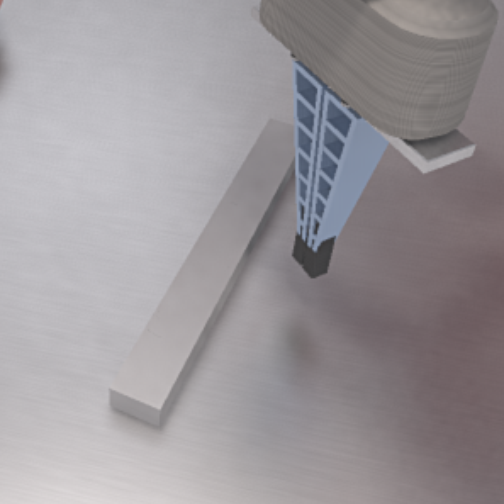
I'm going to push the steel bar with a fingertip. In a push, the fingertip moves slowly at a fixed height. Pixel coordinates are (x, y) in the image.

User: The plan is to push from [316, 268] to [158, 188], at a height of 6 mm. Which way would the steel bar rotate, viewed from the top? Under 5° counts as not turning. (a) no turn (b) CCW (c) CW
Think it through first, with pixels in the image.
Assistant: In the image, it goes mostly left.
The center of mass is at [223, 248].
The push's line passes above the center of mass.
Pushing left, above the center of mass, turns it counterclockwise.
Answer: b
